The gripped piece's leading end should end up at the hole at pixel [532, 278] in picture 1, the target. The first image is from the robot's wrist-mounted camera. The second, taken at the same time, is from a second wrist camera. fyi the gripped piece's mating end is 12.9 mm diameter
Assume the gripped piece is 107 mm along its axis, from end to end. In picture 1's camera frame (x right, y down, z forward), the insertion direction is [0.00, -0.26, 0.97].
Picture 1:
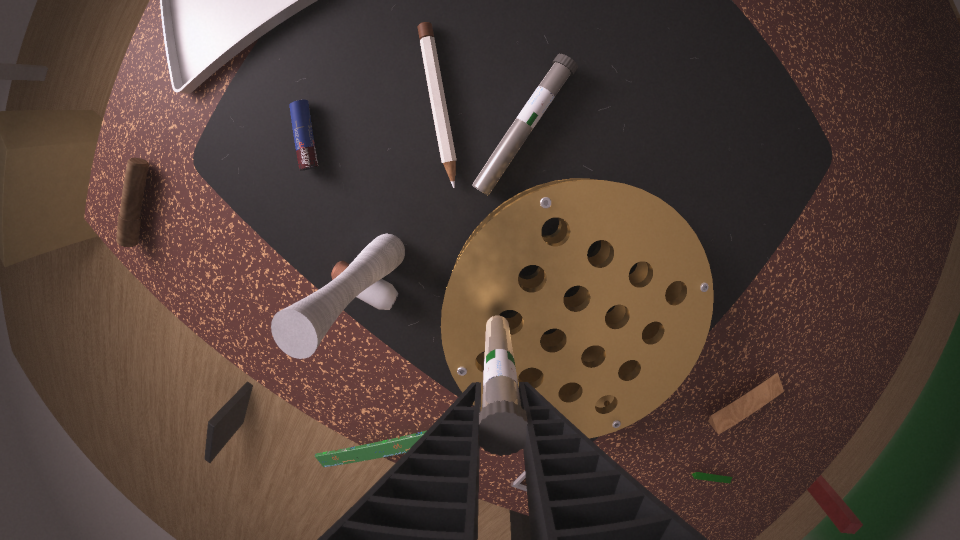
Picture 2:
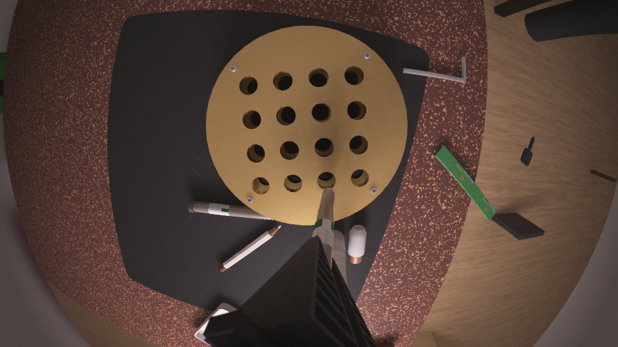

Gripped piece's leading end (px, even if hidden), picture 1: (497, 325)
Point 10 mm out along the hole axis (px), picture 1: (534, 284)
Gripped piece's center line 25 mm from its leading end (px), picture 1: (498, 340)
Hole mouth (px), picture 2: (293, 183)
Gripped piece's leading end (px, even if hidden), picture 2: (328, 193)
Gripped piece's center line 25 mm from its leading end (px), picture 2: (326, 207)
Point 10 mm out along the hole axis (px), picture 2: (292, 187)
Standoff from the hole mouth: 11 mm
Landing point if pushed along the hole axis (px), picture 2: (327, 189)
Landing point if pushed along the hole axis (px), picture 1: (497, 318)
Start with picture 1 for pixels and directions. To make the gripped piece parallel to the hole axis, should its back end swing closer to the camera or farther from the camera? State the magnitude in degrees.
7 degrees farther
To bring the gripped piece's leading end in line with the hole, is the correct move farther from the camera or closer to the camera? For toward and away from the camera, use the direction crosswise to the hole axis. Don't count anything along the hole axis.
Closer
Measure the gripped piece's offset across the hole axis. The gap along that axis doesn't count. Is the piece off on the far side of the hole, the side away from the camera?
Yes
